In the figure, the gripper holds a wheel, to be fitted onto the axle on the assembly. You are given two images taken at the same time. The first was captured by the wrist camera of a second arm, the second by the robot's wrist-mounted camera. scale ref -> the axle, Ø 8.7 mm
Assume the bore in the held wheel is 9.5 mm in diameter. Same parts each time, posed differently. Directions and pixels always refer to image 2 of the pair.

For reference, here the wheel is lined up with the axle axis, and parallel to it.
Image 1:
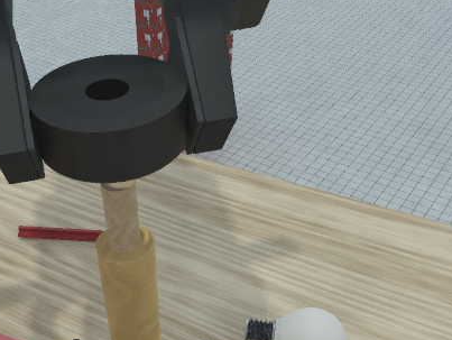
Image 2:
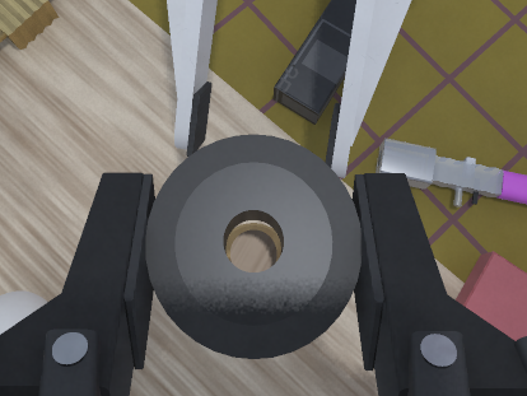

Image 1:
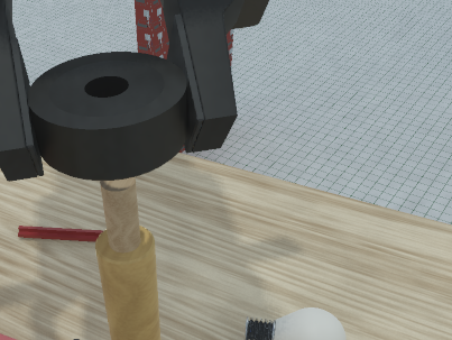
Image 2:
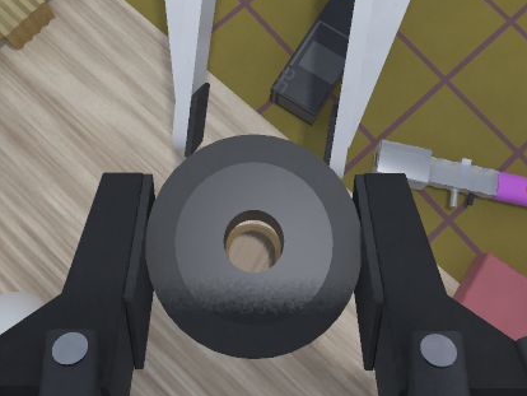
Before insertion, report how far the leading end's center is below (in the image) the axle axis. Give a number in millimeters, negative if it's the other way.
-0.1

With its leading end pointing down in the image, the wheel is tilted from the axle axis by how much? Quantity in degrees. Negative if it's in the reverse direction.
0
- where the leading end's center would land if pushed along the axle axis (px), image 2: (252, 254)
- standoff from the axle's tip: 11.9 mm

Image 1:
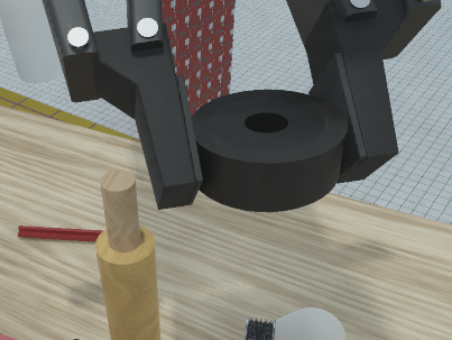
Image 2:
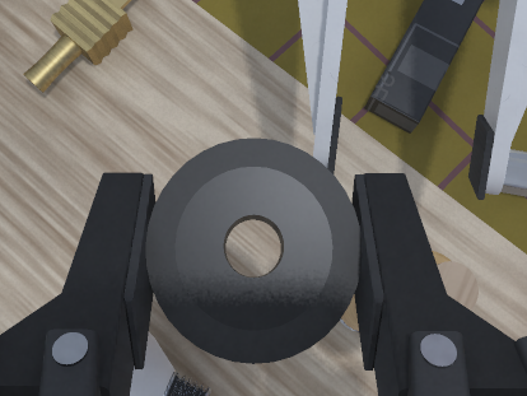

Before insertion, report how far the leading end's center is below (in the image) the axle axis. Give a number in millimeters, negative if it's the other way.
-6.5

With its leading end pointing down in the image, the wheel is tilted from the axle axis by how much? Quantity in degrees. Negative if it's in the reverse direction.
-4
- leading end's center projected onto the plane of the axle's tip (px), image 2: (253, 248)
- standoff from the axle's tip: 1.2 mm

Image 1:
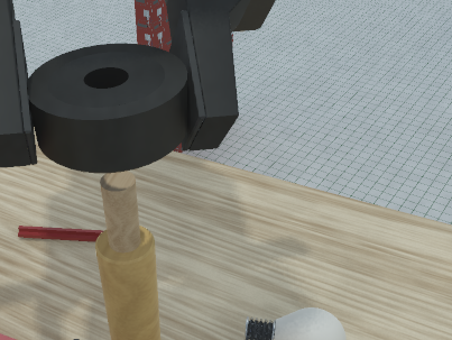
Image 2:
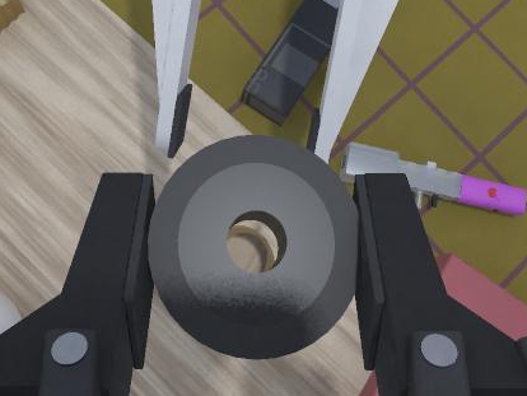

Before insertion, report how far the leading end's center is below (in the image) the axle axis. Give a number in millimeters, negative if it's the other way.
-0.3

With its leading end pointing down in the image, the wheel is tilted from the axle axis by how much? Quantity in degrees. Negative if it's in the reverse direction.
0
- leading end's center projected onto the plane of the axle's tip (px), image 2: (244, 254)
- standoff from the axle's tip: 14.0 mm

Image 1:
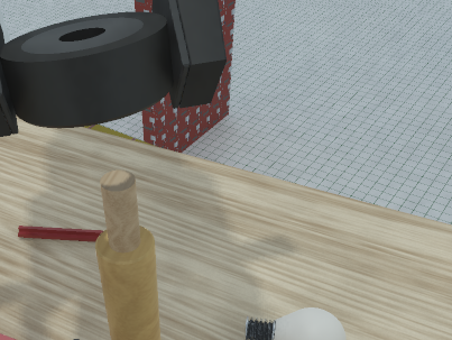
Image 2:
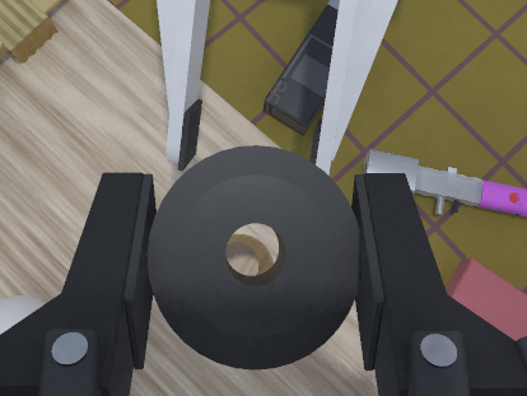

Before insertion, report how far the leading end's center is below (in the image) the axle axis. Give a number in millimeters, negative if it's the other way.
-1.2

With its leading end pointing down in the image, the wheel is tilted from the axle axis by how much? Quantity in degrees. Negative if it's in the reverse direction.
-10
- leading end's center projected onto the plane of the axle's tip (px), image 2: (251, 257)
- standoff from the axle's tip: 23.2 mm
